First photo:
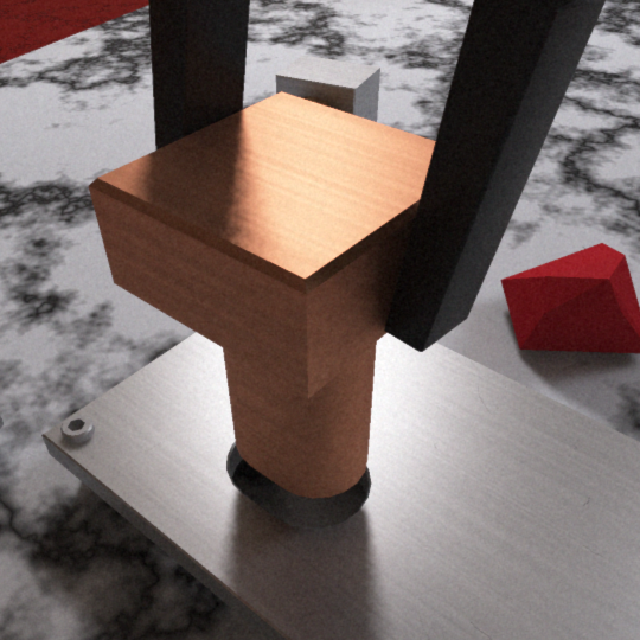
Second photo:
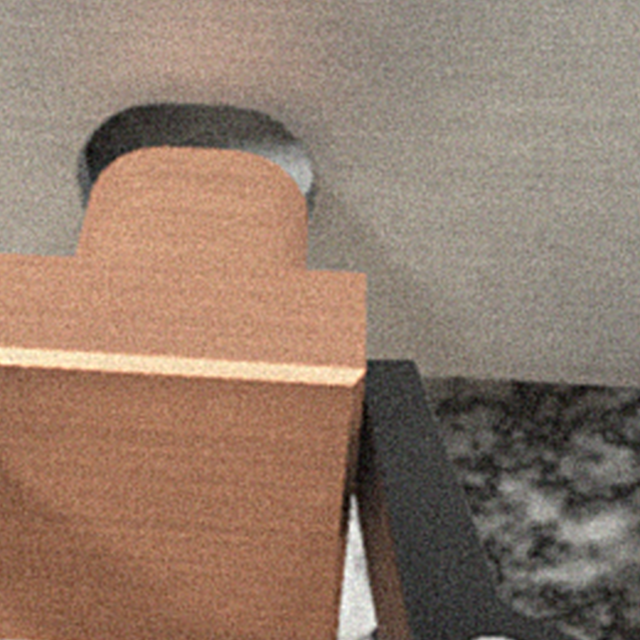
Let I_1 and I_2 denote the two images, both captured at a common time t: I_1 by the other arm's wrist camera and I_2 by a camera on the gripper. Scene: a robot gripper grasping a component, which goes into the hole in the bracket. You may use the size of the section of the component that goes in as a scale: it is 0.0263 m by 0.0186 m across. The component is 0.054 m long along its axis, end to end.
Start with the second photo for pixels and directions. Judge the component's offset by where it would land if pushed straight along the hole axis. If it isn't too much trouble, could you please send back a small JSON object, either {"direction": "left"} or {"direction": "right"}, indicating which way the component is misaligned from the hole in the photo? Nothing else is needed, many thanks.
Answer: {"direction": "right"}

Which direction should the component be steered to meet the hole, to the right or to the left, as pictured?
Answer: It should be steered to the left.

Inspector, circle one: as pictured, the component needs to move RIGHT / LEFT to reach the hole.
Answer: Left
